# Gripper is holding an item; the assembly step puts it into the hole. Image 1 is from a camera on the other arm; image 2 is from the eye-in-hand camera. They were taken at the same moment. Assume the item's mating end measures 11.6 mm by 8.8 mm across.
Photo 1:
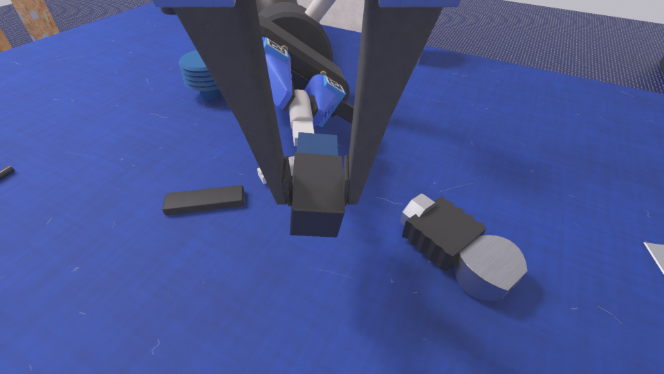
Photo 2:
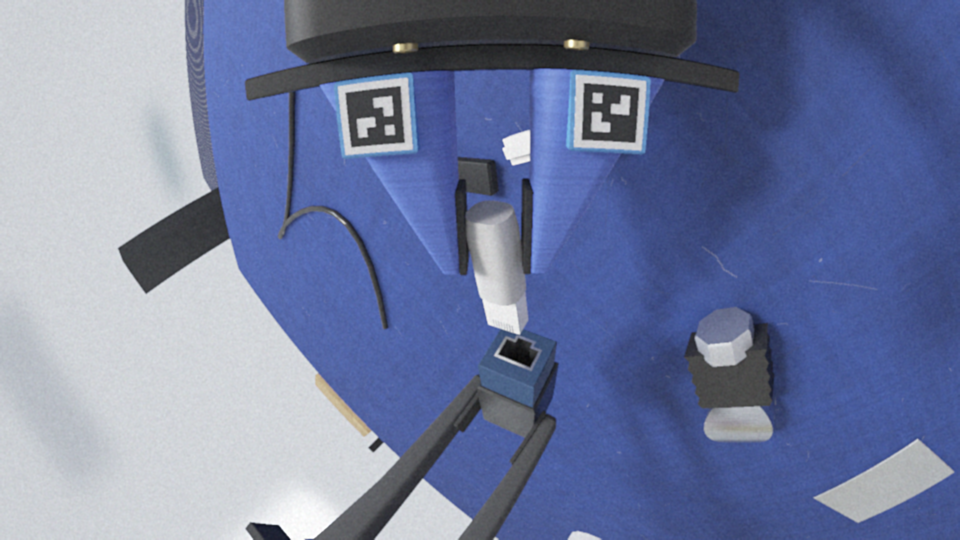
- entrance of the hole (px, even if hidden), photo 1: (315, 146)
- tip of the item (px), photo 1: (304, 142)
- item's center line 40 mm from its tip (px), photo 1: (298, 100)
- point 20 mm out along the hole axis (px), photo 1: (315, 122)
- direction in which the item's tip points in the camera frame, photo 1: [0.13, 0.77, -0.63]
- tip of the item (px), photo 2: (508, 322)
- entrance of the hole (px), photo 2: (518, 353)
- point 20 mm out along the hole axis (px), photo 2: (517, 318)
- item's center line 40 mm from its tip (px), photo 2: (491, 223)
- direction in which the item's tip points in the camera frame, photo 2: [0.15, 0.75, 0.65]
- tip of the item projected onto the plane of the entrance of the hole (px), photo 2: (509, 335)
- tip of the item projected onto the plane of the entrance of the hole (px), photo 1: (304, 151)

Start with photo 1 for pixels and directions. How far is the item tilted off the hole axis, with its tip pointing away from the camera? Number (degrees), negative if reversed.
-2

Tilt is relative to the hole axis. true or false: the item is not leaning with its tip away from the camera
true

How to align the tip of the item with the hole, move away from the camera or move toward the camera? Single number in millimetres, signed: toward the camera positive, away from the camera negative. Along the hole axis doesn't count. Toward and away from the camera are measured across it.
+4.6

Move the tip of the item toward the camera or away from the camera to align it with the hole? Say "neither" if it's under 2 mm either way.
toward

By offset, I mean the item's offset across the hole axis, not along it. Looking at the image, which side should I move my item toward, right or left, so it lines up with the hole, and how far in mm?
Right, 6.4 mm

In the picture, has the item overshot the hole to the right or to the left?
It has overshot to the left.

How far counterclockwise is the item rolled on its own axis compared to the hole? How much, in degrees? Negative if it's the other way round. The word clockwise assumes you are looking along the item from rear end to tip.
0

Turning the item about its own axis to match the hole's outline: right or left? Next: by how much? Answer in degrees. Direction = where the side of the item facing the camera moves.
0°

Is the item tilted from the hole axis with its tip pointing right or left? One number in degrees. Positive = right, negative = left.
+6

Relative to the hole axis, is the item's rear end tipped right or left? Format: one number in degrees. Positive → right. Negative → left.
-6
